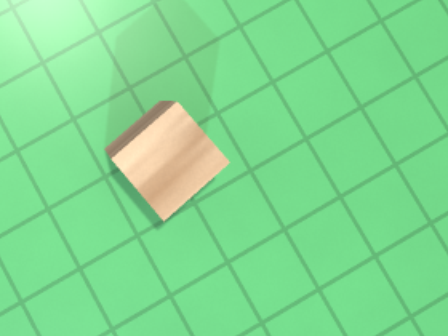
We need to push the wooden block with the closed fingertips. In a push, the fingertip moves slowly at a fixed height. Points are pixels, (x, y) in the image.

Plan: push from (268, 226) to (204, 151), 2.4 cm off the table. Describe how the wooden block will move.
It slides, and turns counterclockwise by about 40° (seen from above).
